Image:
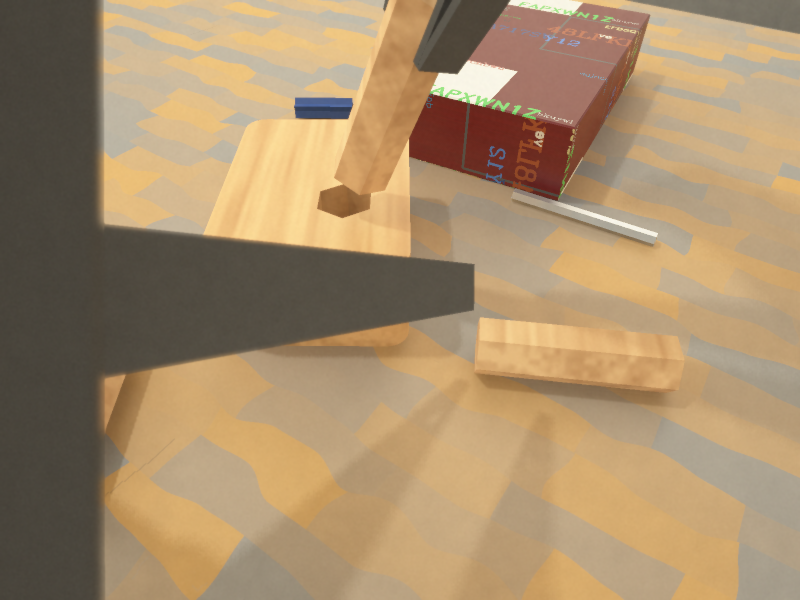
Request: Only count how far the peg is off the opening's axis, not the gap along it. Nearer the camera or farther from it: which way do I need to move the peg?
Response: Farther from it.

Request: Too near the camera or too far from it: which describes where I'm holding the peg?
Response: Too near the camera.

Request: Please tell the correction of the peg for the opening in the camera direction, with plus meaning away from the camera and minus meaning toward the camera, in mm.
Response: +3 mm

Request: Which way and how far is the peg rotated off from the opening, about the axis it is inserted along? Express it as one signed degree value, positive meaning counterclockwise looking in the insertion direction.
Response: +3°

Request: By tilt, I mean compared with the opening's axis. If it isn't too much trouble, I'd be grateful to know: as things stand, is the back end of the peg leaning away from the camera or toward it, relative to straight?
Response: Toward

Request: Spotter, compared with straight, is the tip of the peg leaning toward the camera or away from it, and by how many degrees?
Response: Away from the camera, 11°

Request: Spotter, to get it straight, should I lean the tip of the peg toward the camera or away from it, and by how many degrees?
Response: Toward the camera, 11°

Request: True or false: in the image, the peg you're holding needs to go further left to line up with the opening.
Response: True

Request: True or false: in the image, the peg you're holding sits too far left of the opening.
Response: False

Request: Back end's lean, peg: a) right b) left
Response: a

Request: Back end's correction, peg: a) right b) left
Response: b

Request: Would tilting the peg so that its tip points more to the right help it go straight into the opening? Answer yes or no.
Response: yes
